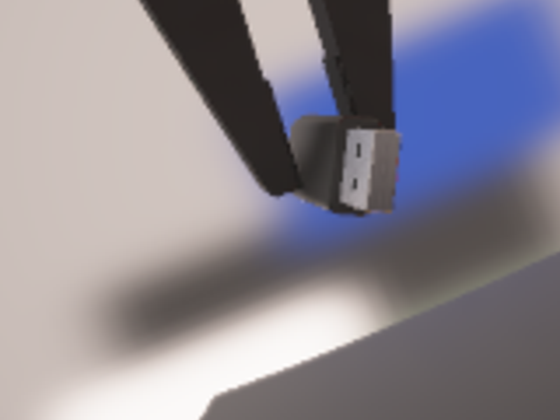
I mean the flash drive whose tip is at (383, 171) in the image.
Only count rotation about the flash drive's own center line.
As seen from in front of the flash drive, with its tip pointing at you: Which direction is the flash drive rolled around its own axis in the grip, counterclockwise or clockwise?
clockwise
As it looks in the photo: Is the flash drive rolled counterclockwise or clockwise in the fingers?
clockwise
